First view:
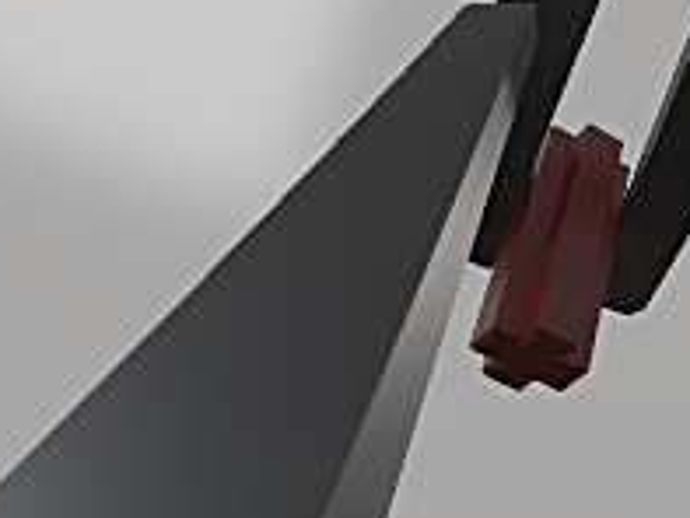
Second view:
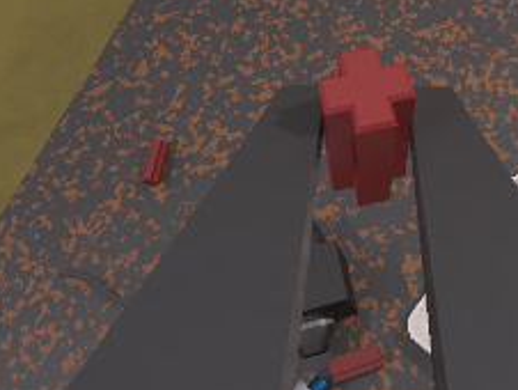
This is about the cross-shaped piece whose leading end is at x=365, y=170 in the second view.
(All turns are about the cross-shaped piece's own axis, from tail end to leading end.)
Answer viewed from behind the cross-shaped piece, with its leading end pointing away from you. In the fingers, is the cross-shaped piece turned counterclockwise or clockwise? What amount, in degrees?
13 deg counterclockwise
